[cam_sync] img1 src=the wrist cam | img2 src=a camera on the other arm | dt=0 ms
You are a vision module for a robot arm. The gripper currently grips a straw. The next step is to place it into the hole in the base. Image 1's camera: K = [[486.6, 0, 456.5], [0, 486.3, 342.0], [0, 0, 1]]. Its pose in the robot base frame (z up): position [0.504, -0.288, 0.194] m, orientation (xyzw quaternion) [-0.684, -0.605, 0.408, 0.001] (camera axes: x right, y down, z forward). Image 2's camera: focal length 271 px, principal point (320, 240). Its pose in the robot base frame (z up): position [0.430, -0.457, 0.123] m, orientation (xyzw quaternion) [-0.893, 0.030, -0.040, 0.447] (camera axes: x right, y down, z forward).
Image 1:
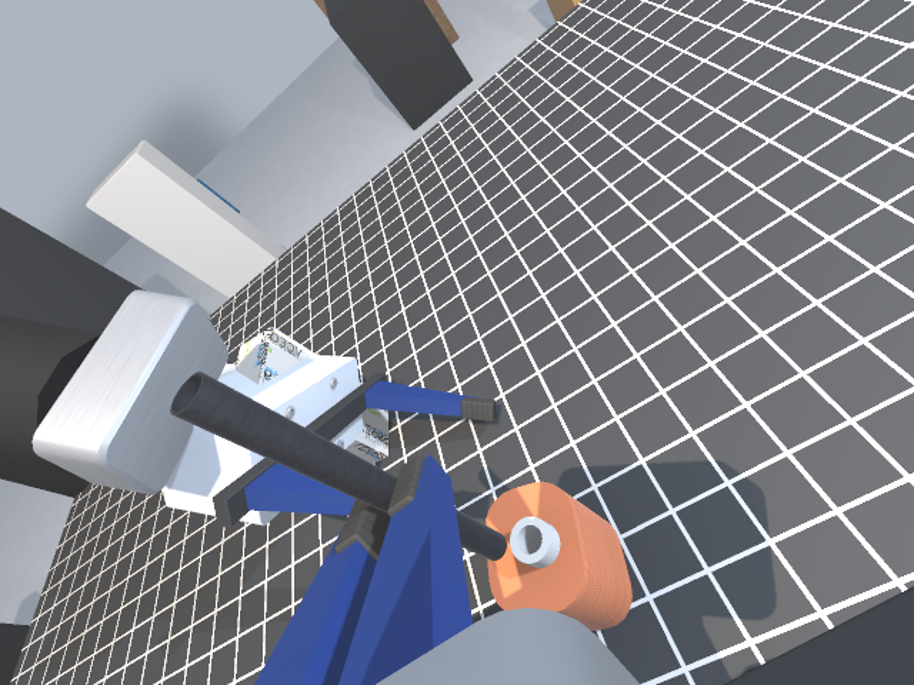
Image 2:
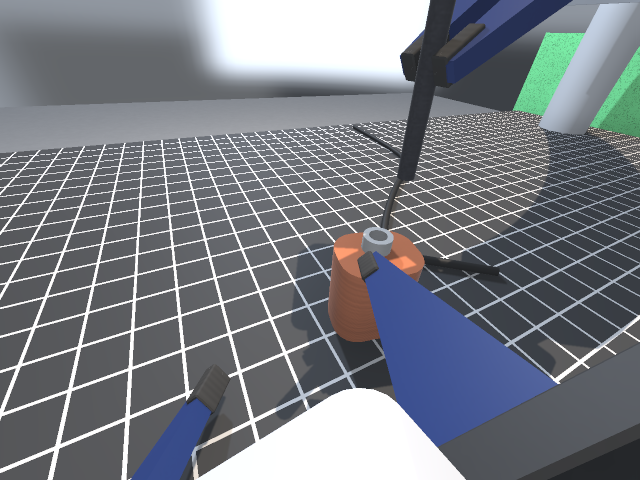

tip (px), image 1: (495, 546)
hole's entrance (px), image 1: (529, 539)
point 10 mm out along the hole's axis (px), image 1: (514, 531)
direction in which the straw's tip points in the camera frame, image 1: [0.56, 0.52, 0.64]
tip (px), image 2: (405, 177)
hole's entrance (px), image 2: (378, 235)
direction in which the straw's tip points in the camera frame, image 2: [-0.01, 0.79, 0.61]
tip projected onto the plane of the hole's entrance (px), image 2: (392, 230)
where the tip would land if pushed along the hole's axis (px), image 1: (540, 565)
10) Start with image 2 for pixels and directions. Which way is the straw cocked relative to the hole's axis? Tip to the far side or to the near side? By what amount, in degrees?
far side, 1°
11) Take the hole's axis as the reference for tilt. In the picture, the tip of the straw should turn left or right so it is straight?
left
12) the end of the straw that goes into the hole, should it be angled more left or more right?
left
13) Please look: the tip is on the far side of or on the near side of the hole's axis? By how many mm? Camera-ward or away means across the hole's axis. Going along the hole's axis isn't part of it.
far side, 6.3 mm
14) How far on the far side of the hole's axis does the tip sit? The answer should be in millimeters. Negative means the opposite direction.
6.3
